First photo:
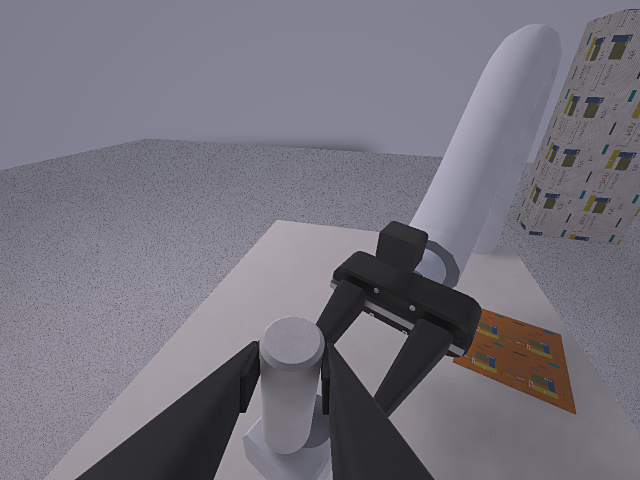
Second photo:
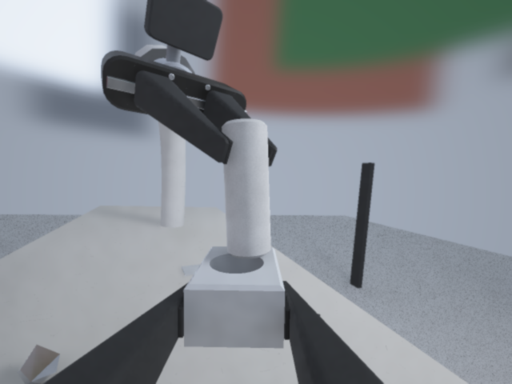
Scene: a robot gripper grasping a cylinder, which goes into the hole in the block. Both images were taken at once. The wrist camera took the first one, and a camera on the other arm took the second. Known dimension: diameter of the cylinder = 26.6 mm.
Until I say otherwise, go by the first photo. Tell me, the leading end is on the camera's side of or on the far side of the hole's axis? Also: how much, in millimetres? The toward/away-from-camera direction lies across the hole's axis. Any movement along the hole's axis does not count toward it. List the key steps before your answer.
The first photo: leading end at (286, 427), hole at (308, 418)
The second photo: leading end at (249, 252), hole at (236, 262)
Let g be the gap along the axis, d the offset away from the first photo's camera, and s the offset to the right in the first photo
s ≈ -12.5 mm
In the first photo it looks -5.0 mm out along the axis: 0.44 g + 0.9 d + 0.07 s = -5.0
In the second photo it looks 5.7 mm out along the axis: 0.93 g - 0.3 d - 0.2 s = 5.7
Solving: g = 1.7 mm, d = -5.4 mm
So: 5.4 mm to the camera's side
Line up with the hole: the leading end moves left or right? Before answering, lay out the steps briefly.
Leading end at (286, 427), hole at (308, 418)
Gap along the axis ≈ 1.7 mm
Pushed straight in, it lands at (286, 428)
Its miss has a component of 22.1 px left
Scale that way ≈ 1.76 px/mm
Offset = 22.1 / 1.76 = 12.6 mm
So: right
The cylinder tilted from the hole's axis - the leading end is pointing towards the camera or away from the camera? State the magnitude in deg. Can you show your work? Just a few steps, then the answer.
If it were straight, the cylinder would be seen about 25° from end-on
It's seen about 23° from end-on
Its rear end leans 25 - 23 = 2° towards the camera, so its leading end points away from the camera
So: 2 degrees away
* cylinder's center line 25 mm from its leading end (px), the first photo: (288, 404)
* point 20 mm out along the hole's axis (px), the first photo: (310, 399)
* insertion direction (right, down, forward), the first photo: [-0.06, 0.85, 0.52]
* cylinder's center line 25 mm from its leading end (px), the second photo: (247, 211)
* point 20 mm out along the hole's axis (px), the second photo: (237, 226)
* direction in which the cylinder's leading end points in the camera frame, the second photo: [0.03, 1.00, 0.07]
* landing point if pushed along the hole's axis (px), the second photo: (249, 254)
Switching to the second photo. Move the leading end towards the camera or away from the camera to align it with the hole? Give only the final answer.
towards
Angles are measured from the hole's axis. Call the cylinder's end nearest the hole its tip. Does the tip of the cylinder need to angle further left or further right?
Further left
